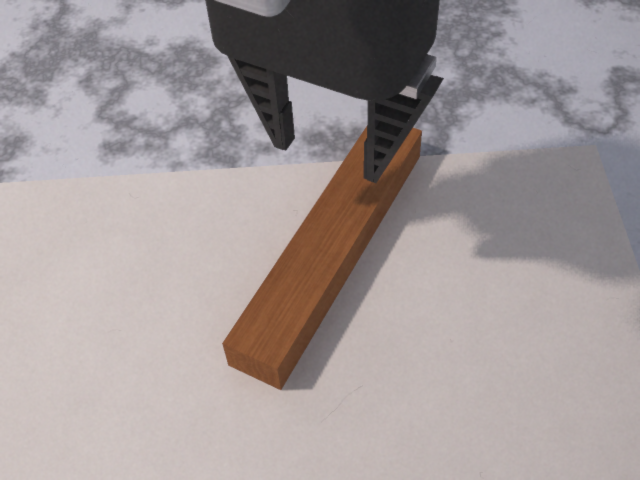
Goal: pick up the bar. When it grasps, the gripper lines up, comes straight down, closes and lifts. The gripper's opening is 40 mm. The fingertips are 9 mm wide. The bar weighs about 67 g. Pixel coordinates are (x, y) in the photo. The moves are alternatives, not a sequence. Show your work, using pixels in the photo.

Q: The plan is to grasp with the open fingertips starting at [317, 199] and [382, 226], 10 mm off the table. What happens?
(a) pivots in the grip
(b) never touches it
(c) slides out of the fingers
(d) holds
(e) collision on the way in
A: Way in: clear.
The fingers overlap it by 12 mm from their tips.
Width at the pads: 29 mm
Once gripped, the pads press on it head-on.
Weight: about 67 g
Center of mass: [331, 240], 21 mm horizontally from the middle of where it's gripped
The pads can hold that.
Answer: d

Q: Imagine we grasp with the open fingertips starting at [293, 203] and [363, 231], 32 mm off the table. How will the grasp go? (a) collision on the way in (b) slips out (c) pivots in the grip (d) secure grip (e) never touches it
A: Way in: clear.
Between the pads: nothing. They close 9 mm short of it.
Answer: e

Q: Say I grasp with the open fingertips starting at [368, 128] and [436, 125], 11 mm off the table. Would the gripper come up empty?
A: Way in: clear.
The fingers overlap it by 12 mm from their tips.
They only catch its edge, so the first finger pushes it aside.
Answer: Yes.

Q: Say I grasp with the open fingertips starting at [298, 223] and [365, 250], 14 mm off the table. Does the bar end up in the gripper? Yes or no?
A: Way in: clear.
The fingers overlap it by 8 mm from their tips.
Width at the pads: 29 mm
Once gripped, the pads press on it head-on.
Weight: about 67 g
Center of mass: [331, 240], 1 mm horizontally from the middle of where it's gripped
The pads can hold that.
Answer: Yes

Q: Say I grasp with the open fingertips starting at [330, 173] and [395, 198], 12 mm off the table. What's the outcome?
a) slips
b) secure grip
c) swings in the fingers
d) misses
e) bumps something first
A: Way in: clear.
The fingers overlap it by 10 mm from their tips.
Width at the pads: 29 mm
Once gripped, the pads press on it head-on.
Weight: about 67 g
Center of mass: [331, 240], 40 mm horizontally from the middle of where it's gripped
The pads can hold that.
Answer: b
